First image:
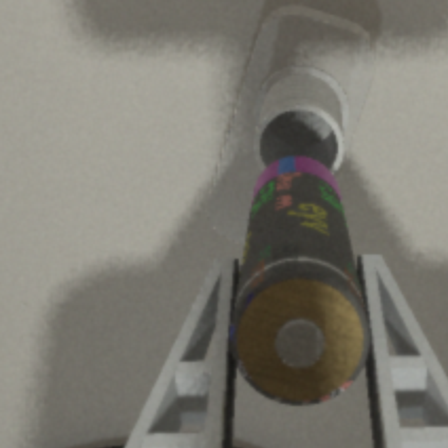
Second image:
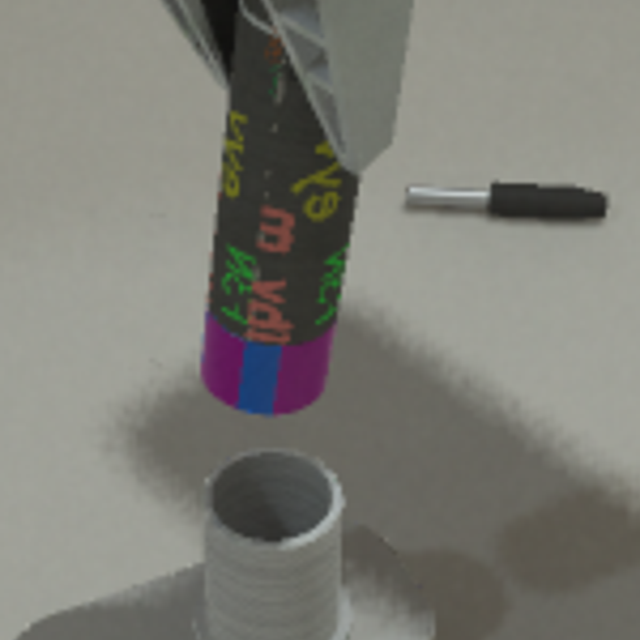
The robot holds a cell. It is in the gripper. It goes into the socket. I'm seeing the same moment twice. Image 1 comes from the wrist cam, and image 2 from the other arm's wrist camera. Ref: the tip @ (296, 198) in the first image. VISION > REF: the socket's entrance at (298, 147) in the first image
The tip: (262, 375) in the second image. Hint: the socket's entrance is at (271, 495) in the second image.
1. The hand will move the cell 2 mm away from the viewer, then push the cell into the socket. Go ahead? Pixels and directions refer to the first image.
Not yet. That move goes the wrong way. Swing the cell's rear end 7 deg away from the viewer, pivoting on its tip. Move the cell 2 mm toward the viewer. Then guide it straight in.
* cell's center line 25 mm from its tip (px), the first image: (297, 238)
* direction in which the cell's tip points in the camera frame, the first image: [0.00, -0.07, 1.00]
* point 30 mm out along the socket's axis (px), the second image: (270, 352)
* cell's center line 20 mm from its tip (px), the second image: (278, 264)
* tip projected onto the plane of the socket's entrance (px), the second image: (264, 502)
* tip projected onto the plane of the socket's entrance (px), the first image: (300, 154)

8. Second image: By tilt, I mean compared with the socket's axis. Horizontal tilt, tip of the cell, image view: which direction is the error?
Left
